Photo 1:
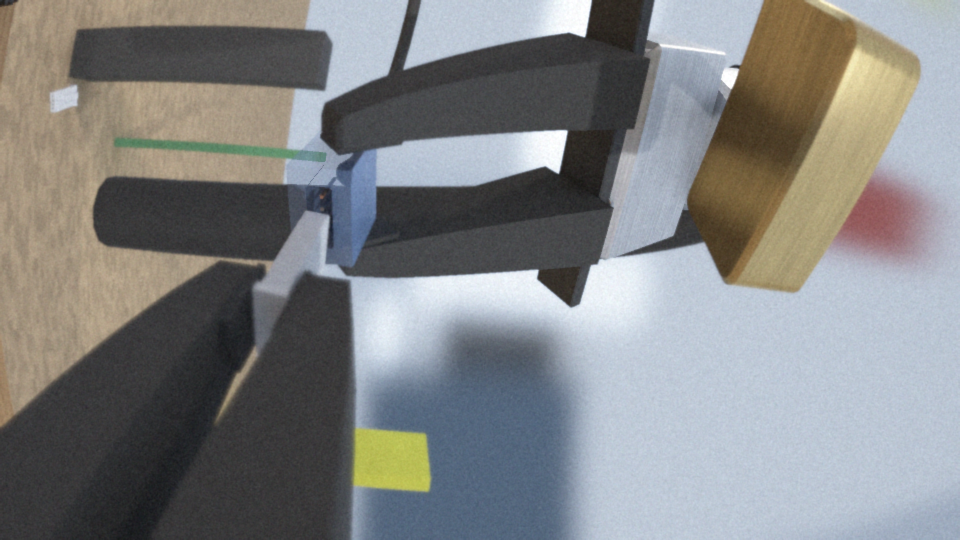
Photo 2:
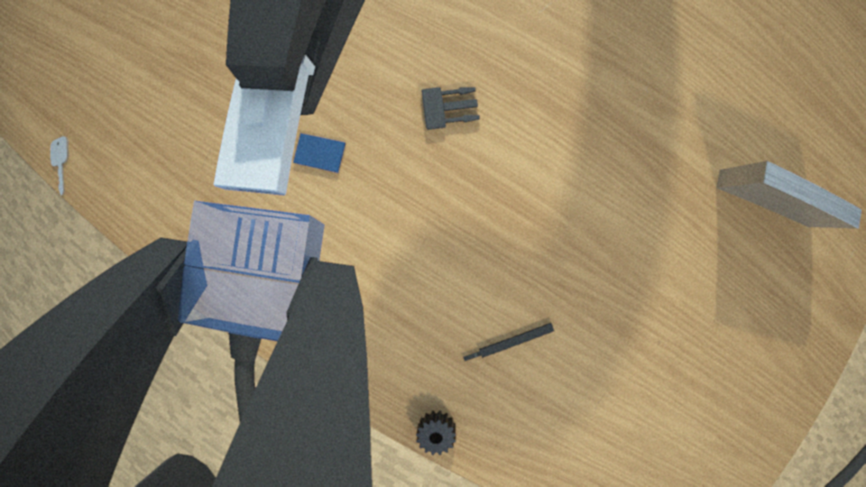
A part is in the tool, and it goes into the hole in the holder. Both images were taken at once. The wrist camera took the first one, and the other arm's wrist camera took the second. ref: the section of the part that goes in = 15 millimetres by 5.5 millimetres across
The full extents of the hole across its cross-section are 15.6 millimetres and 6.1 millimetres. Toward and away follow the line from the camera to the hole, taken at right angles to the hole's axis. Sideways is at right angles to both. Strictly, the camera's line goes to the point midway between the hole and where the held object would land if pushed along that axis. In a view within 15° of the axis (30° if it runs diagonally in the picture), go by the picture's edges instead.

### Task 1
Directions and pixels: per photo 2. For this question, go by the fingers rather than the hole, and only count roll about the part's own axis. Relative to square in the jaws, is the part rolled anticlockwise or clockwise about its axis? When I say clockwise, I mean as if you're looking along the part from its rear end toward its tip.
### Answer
Clockwise
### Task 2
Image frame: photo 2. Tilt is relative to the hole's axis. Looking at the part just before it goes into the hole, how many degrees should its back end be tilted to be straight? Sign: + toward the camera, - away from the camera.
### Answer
-2°
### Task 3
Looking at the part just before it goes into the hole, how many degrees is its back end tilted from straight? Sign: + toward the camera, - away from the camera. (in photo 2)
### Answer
+2°
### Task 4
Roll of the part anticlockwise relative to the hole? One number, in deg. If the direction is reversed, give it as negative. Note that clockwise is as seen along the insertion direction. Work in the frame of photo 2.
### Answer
-8
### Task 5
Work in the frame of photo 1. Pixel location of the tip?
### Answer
[315, 241]
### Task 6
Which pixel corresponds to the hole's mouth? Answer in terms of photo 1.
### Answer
[320, 218]
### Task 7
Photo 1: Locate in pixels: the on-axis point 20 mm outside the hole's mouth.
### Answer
[287, 268]
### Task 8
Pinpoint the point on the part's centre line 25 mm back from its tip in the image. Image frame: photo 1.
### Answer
[277, 314]
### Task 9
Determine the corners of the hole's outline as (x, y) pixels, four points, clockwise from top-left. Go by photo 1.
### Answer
[305, 185], [331, 187], [334, 249], [309, 246]
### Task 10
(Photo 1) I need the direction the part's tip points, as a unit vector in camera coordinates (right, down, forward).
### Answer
[0.03, -0.58, 0.82]
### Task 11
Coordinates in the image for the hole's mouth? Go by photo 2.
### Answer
[261, 212]
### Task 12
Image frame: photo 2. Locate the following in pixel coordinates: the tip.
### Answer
[249, 190]
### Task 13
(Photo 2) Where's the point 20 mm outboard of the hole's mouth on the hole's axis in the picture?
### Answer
[279, 119]
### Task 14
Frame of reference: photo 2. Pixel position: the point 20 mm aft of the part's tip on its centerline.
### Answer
[266, 98]
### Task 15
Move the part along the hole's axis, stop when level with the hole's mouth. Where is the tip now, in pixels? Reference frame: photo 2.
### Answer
[245, 210]
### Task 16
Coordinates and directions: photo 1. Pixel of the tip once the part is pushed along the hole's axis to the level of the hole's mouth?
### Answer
[321, 231]
